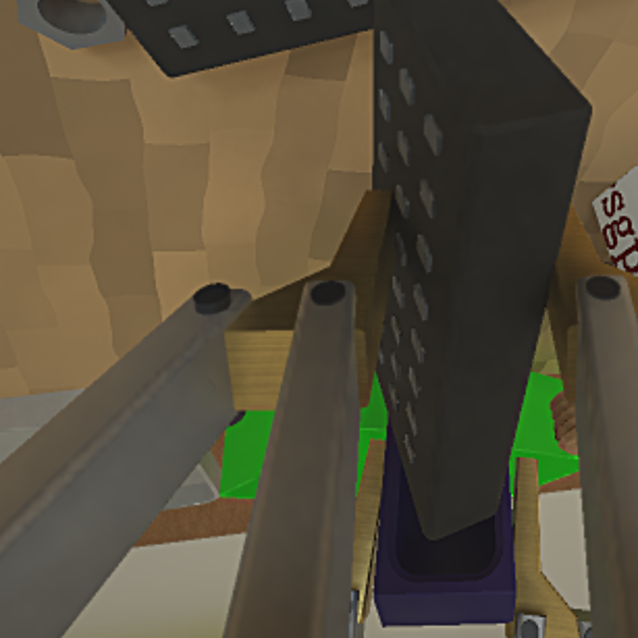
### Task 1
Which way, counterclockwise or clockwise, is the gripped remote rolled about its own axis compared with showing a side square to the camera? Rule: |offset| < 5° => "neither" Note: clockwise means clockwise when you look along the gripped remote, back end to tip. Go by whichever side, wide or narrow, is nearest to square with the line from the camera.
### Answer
Counterclockwise
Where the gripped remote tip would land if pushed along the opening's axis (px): (431, 447)
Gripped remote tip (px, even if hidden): (429, 423)
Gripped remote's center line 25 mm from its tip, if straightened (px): (424, 371)

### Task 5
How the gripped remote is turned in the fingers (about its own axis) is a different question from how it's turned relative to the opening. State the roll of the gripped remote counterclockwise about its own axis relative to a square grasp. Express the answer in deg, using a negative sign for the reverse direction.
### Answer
21.0
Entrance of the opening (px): (446, 443)

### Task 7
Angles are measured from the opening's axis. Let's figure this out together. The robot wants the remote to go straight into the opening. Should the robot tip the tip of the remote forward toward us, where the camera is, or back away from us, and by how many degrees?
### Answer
Back away from us, 3.7 degrees.

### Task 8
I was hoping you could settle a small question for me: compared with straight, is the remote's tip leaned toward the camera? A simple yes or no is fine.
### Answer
Yes

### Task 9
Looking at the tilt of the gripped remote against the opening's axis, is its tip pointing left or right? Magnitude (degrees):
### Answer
5.7° left
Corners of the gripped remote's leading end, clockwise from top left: (372, 351), (429, 334), (496, 510), (428, 540)

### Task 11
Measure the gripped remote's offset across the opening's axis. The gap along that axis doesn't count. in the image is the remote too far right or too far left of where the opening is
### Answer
too far left

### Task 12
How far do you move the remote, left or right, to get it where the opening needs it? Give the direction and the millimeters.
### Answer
3.9 mm right
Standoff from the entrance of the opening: 13.0 mm
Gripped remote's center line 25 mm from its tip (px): (435, 363)

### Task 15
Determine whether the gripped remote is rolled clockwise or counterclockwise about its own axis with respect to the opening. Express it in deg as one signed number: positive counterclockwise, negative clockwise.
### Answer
20.8

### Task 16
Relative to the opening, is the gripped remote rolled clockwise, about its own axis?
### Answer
No
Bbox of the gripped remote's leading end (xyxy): [372, 334, 496, 540]

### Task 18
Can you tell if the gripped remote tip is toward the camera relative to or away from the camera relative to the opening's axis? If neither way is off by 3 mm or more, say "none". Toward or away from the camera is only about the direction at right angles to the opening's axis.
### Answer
none
